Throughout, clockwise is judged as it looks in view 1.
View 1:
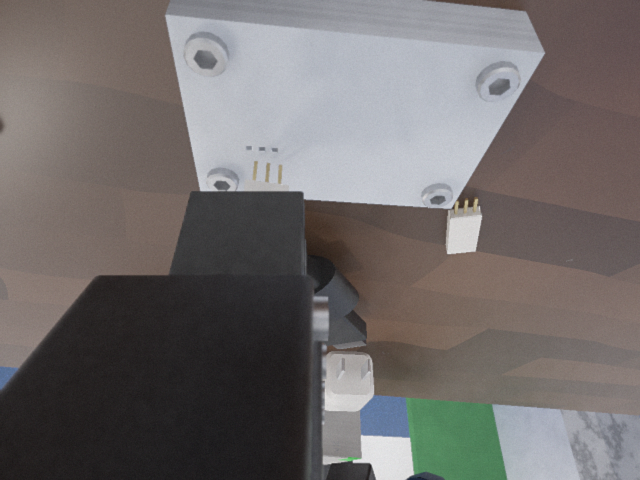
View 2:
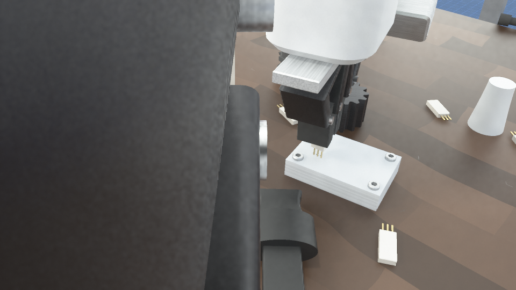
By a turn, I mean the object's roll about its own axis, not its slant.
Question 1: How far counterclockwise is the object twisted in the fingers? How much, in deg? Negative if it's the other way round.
-12

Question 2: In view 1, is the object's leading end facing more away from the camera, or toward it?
Away

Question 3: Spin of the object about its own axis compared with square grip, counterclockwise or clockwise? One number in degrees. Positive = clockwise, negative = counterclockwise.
12
